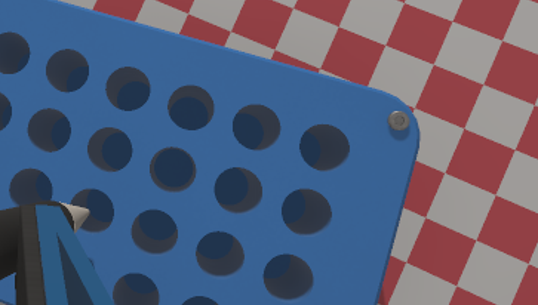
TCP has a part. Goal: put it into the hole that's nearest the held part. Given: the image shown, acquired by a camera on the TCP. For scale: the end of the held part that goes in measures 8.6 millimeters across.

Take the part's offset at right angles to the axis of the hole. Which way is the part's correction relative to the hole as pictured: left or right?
Right
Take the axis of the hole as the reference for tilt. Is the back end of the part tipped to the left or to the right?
left
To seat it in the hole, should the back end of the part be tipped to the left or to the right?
right
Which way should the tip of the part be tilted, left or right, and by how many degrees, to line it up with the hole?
Left, 3.1 degrees
